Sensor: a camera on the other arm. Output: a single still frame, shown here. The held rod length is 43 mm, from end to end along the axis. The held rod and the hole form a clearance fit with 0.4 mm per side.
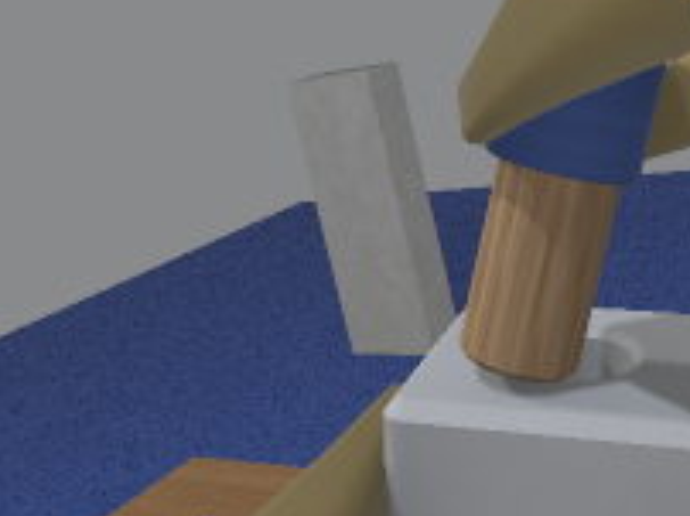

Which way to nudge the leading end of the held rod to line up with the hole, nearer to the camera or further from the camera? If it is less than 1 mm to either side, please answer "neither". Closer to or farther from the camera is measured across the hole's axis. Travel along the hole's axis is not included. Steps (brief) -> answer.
Tip at x=517, y=359, hole at x=574, y=351
Gap along the axis ≈ 1.8 mm
Pushed straight in, it lands at x=517, y=372
Its miss has a component of 21.4 px nearer to the camera
Scale that way ≈ 3.07 px/mm
Offset = 21.4 / 3.07 = 7.0 mm
So: further
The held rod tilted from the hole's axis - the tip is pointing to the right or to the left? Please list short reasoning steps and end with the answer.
Tip at x=517, y=359
30 mm back along its center line: x=568, y=135
If it were straight, that would be at x=515, y=131
The difference has a component of 52.3 px to the right
At about 7.97 px/mm, that's 52.3 / 7.97 = 6.6 mm
Its rear end leans asin(6.6 / 30) = 13° that way, so its tip points to the left
So: left
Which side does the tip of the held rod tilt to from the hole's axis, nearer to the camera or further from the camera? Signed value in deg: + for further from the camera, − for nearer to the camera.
-4
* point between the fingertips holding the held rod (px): x=545, y=128
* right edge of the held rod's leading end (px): x=570, y=371
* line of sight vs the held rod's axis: 71 deg
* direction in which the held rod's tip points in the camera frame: [-0.22, 0.97, 0.10]
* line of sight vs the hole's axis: 67 deg
